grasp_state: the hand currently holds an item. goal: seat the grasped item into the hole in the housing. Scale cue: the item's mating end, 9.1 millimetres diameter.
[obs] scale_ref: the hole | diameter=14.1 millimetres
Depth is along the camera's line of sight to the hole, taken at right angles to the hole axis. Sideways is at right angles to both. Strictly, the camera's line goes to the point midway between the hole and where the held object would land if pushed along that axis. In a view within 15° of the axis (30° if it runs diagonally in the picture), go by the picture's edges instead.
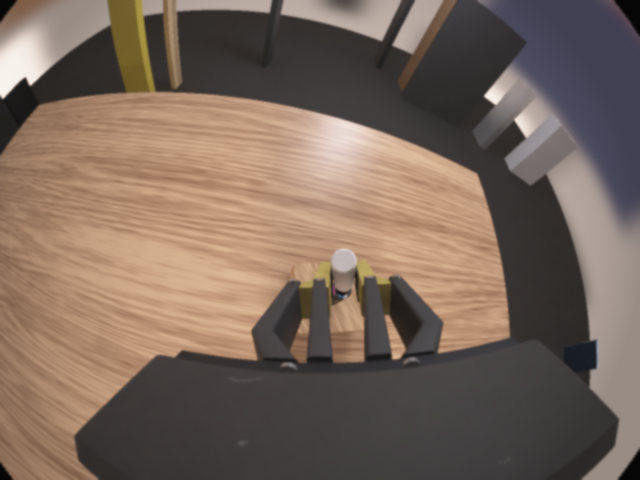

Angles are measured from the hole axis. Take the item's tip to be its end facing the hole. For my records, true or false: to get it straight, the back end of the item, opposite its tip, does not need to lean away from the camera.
False
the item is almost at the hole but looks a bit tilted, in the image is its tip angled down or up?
its tip is angled down.
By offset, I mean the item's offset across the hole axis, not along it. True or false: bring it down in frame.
False
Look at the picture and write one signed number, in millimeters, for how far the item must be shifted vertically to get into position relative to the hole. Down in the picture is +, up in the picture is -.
-2.7 mm
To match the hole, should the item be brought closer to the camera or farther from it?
Farther
